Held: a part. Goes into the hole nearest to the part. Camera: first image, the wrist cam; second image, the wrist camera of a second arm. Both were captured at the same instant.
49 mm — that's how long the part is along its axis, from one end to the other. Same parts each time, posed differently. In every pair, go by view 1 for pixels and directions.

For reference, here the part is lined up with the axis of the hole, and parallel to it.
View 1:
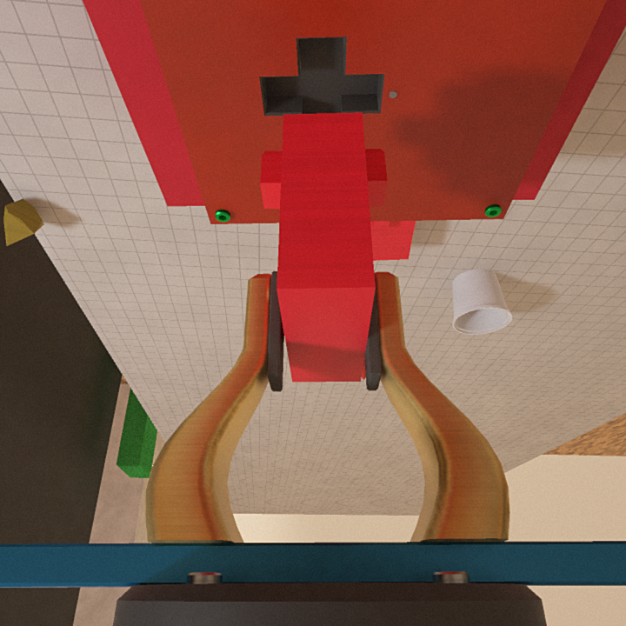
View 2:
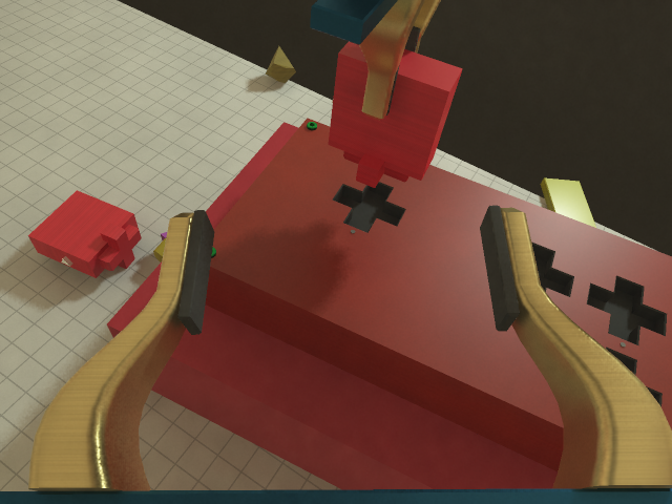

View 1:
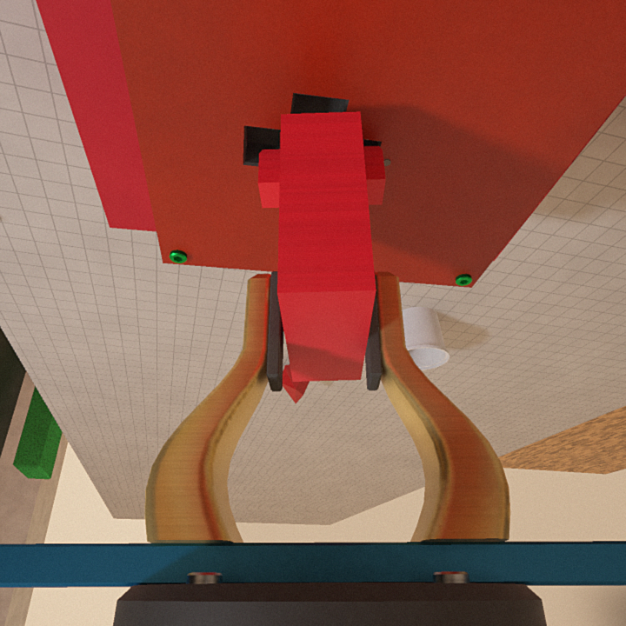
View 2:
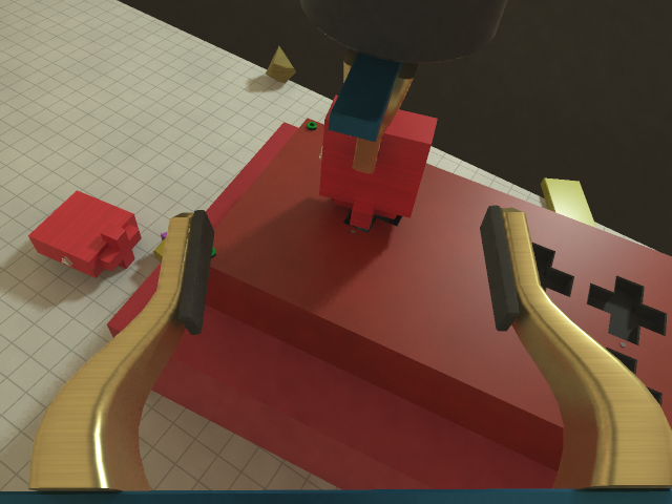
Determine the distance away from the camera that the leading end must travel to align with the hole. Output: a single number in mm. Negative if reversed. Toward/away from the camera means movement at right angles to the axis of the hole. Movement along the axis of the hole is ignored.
-1
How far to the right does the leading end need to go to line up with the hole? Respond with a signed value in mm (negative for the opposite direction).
-2
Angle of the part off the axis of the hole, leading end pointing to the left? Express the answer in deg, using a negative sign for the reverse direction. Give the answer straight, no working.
1
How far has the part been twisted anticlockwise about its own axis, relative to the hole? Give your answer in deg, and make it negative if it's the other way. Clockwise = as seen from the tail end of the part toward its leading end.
10
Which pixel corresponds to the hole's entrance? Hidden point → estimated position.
(310, 153)
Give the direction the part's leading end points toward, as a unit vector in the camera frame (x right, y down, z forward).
[-0.02, -0.88, 0.47]

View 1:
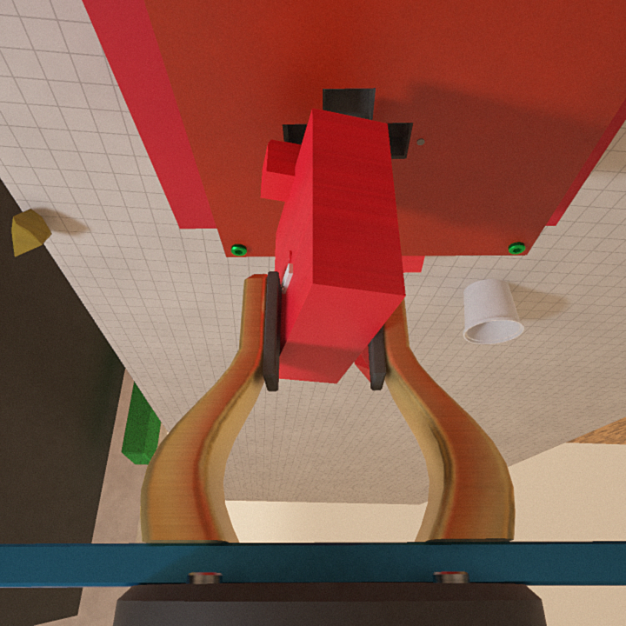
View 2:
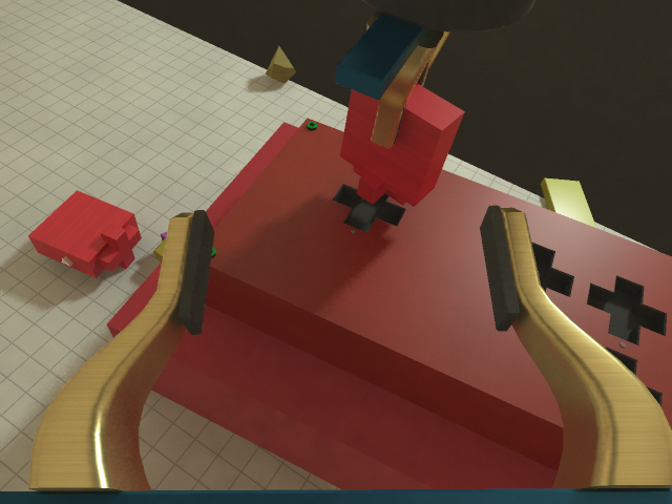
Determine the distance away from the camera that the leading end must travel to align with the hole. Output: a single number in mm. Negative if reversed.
3
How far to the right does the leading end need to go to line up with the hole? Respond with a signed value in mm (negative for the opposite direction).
6
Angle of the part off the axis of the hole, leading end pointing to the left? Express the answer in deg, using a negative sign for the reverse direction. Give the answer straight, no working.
1
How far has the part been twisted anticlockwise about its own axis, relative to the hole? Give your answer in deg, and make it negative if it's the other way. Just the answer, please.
-15
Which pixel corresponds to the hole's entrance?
(346, 142)
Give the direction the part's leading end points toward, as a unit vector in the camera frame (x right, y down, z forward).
[0.00, -0.87, 0.49]

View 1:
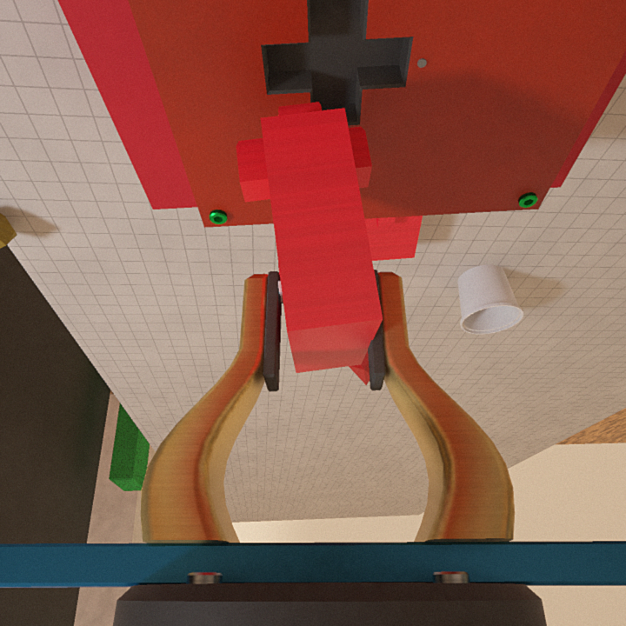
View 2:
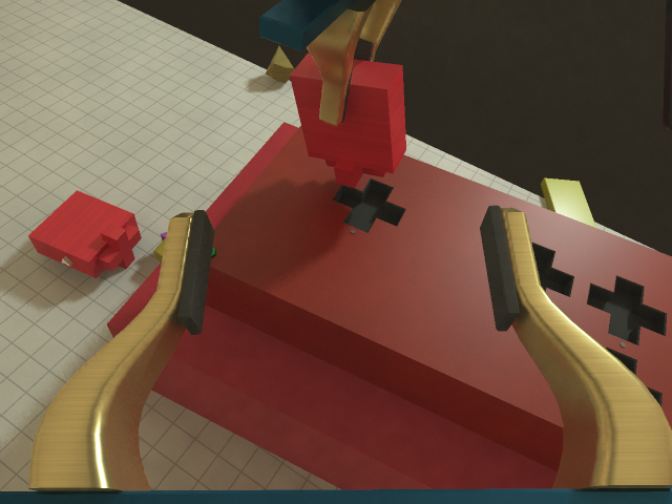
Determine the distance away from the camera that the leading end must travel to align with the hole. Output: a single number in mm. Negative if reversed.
-11
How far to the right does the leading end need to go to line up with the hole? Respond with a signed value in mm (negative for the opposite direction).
10
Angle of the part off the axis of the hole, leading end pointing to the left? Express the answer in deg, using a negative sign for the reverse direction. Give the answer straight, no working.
4
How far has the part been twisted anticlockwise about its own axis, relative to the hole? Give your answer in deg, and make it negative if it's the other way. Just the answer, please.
0
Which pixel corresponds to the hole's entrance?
(336, 67)
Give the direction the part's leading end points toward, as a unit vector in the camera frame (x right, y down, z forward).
[-0.13, -0.95, 0.28]

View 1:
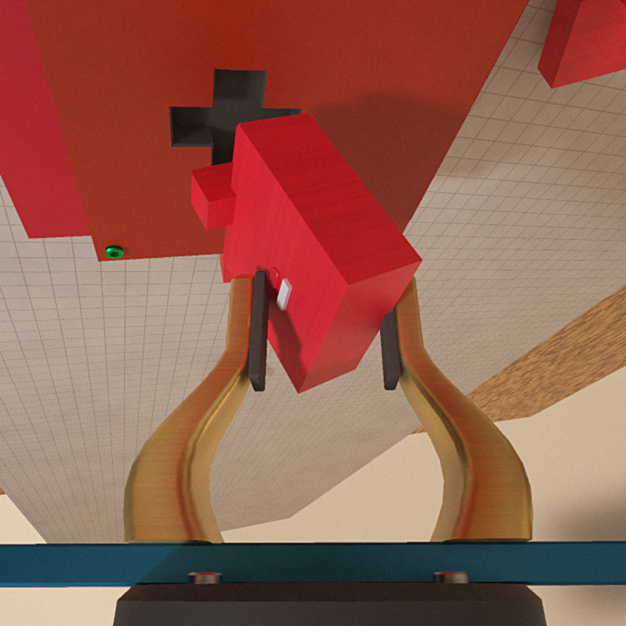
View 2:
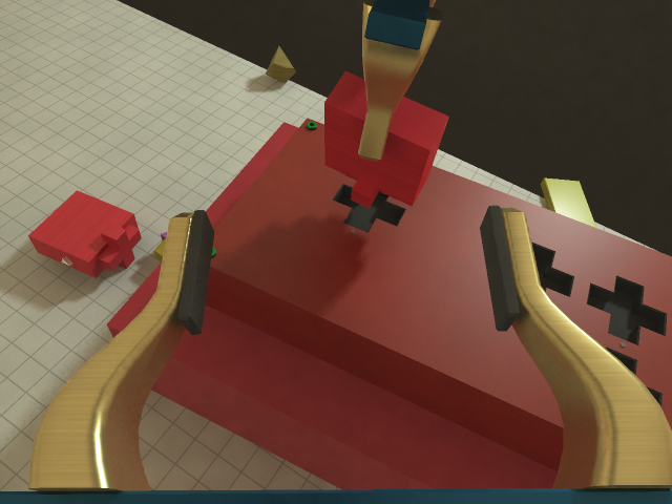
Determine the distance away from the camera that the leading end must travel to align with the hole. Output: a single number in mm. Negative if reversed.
0
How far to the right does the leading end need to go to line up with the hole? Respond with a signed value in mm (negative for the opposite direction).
0
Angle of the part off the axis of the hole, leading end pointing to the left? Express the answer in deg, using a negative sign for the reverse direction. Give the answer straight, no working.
16
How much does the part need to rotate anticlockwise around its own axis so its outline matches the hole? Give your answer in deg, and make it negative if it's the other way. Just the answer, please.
3
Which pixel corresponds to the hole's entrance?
(236, 127)
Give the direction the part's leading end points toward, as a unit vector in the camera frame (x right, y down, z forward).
[-0.48, -0.78, 0.40]

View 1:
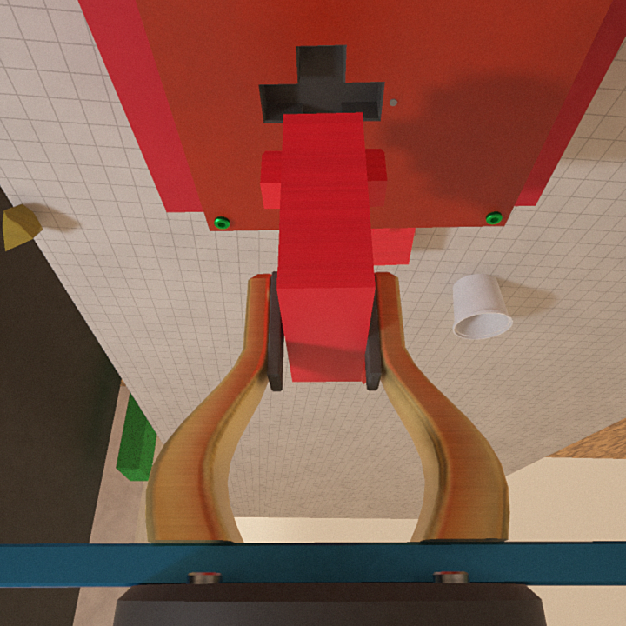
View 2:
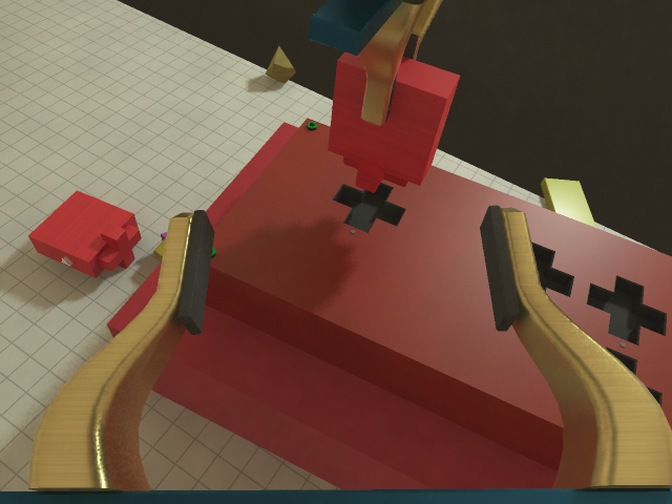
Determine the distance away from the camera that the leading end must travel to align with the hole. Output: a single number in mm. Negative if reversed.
0
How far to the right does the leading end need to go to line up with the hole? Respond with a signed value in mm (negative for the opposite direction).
0
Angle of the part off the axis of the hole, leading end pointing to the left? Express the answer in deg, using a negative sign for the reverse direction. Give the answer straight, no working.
0
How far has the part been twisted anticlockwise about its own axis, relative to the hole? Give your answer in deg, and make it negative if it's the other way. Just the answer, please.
0
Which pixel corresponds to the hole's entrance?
(321, 103)
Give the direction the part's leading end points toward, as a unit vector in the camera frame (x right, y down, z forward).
[0.00, -0.87, 0.49]
